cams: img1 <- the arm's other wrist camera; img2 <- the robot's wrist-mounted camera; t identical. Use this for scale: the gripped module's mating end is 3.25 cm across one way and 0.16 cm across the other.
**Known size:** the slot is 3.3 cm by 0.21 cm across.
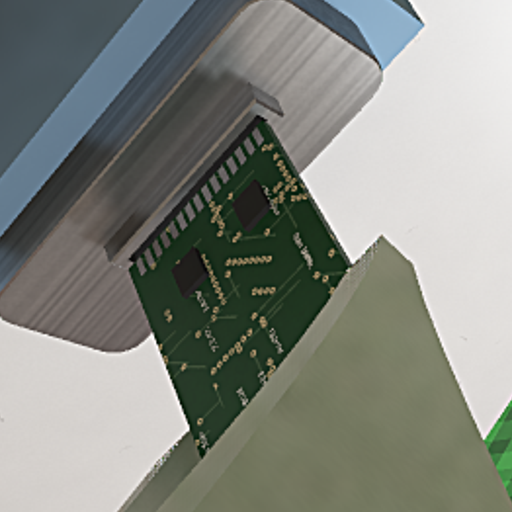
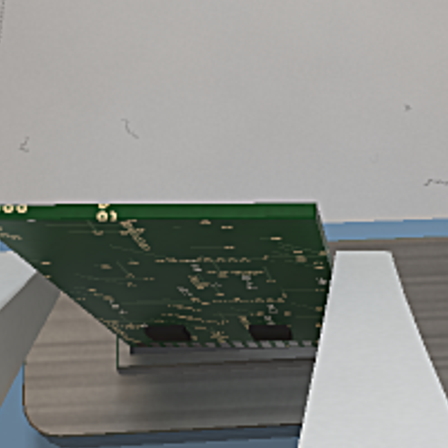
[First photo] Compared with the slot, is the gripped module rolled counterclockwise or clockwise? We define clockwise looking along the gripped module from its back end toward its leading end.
Clockwise
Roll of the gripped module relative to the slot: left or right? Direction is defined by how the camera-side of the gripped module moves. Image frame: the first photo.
Right
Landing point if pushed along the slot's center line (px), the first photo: (194, 191)
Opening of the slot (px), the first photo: (195, 192)
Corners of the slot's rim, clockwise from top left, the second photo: (129, 341), (354, 330), (355, 344), (129, 355)
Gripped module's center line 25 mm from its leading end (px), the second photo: (215, 305)
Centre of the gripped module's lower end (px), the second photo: (242, 341)
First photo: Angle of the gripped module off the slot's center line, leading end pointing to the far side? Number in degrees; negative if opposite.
5
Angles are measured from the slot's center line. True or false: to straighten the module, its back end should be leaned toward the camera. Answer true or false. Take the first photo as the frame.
false
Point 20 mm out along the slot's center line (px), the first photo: (231, 281)
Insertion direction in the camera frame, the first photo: [-0.39, -0.74, 0.55]
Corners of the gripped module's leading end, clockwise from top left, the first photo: (262, 119), (269, 124), (135, 272), (127, 268)
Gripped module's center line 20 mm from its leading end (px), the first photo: (235, 277)
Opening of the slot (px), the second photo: (243, 342)
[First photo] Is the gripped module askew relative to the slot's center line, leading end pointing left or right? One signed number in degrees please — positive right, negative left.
-3
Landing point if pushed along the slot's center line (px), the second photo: (242, 344)
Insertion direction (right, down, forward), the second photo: [-0.07, 0.29, 0.95]
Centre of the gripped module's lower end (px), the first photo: (197, 197)
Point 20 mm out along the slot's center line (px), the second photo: (235, 307)
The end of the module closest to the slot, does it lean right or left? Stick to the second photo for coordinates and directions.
It leans right.
